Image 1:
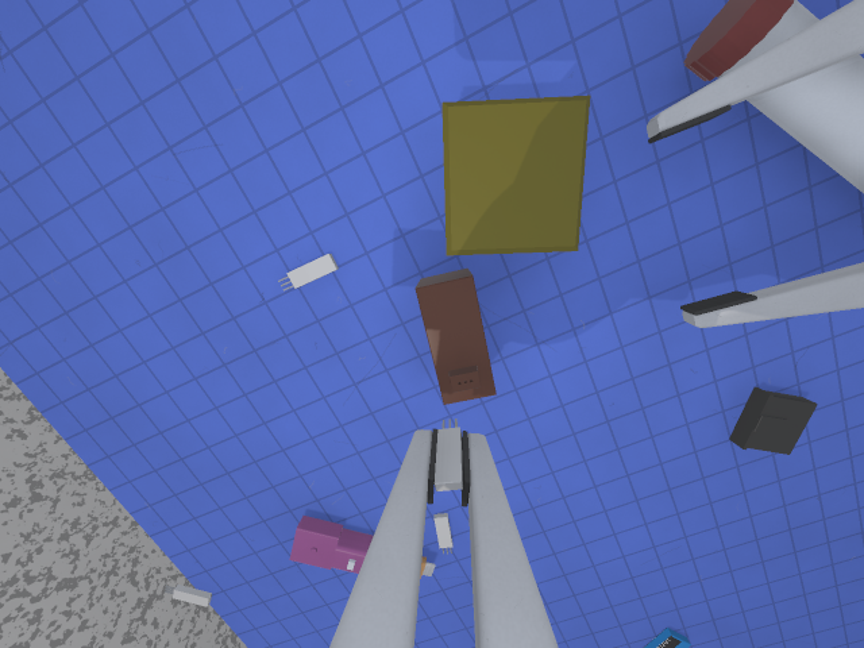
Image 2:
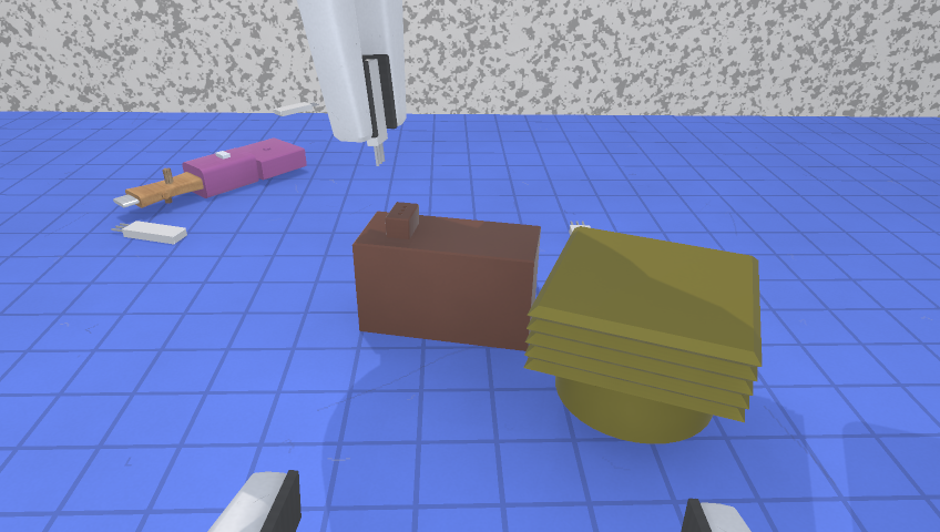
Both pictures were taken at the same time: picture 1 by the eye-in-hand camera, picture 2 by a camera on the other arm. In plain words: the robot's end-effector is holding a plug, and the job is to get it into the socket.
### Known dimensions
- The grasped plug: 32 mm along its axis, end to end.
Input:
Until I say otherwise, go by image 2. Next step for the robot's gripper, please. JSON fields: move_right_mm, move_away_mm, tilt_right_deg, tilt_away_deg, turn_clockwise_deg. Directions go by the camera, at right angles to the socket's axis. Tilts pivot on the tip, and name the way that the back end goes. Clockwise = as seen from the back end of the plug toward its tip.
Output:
{"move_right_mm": 6.0, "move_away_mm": -11.3, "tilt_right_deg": 5, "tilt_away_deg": -4, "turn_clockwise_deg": -3}
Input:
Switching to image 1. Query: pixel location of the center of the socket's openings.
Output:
[465, 382]
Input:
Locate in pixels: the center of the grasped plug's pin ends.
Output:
[449, 419]
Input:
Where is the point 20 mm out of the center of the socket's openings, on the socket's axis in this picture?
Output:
[468, 406]
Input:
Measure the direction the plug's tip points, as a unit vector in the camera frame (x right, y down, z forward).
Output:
[0.04, -0.36, 0.93]
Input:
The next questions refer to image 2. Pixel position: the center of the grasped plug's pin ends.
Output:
[380, 163]
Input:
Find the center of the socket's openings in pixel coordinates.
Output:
[402, 210]
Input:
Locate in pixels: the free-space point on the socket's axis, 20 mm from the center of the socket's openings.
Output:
[399, 149]
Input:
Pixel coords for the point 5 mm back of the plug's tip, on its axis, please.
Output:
[378, 148]
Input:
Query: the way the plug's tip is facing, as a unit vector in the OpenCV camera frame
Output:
[0.07, 0.90, 0.43]
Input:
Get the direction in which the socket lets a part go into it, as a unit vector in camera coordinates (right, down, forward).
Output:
[-0.02, 0.87, 0.49]
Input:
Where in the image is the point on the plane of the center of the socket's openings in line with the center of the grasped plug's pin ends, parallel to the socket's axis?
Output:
[382, 196]
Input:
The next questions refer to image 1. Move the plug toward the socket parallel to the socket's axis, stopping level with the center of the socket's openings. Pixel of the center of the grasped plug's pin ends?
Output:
[449, 405]
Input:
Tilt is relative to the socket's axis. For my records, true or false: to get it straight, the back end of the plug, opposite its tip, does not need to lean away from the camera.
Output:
True
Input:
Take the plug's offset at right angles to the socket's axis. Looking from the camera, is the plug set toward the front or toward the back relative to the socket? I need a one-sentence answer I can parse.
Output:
It is set toward the back.
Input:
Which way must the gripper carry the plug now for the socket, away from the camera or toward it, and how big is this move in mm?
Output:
Toward the camera, 10 mm.
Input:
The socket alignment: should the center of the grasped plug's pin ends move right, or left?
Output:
right
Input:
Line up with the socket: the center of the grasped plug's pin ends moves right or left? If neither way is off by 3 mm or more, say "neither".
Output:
right
